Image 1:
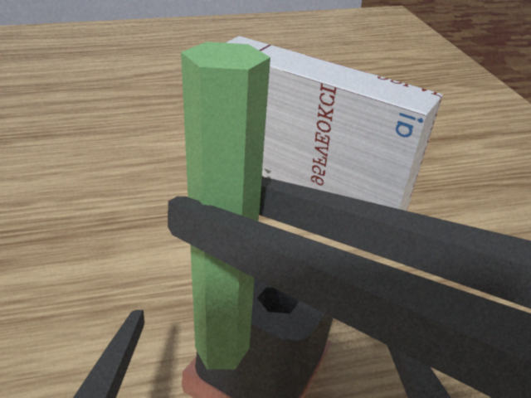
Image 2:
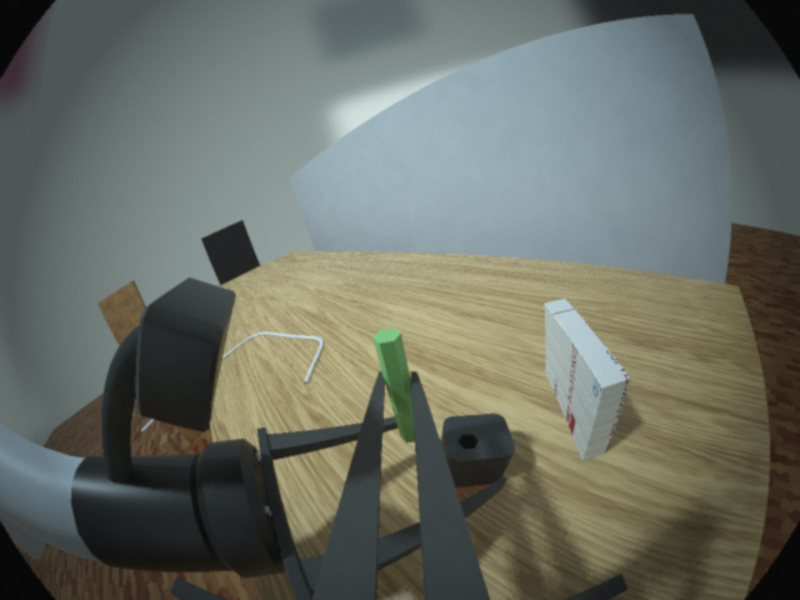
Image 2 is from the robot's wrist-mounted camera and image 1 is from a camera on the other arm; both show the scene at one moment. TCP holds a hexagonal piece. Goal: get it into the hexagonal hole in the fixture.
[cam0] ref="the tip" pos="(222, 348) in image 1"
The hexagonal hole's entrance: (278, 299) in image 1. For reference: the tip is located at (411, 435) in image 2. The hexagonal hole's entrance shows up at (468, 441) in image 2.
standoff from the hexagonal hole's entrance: 10 mm
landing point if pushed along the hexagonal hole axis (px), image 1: (218, 377)
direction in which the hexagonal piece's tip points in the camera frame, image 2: [0.18, 0.90, 0.40]
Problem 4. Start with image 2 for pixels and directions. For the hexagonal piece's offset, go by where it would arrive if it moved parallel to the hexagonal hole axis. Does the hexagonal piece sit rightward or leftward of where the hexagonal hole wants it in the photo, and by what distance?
Leftward, 33 mm
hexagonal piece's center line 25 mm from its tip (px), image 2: (403, 404)
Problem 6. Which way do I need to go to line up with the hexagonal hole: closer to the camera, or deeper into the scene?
Deeper into the scene.
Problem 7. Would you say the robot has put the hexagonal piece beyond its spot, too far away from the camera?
No
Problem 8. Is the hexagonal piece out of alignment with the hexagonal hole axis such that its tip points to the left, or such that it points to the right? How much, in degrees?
10° right
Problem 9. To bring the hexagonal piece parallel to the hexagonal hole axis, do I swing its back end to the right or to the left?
right
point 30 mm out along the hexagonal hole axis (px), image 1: (295, 213)
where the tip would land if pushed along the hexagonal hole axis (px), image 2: (411, 445)
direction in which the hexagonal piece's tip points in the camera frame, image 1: [-0.07, 0.80, 0.59]
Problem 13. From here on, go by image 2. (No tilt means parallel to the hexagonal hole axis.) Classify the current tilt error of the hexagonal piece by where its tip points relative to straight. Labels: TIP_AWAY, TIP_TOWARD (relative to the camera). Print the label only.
TIP_AWAY
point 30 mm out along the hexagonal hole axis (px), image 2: (476, 406)
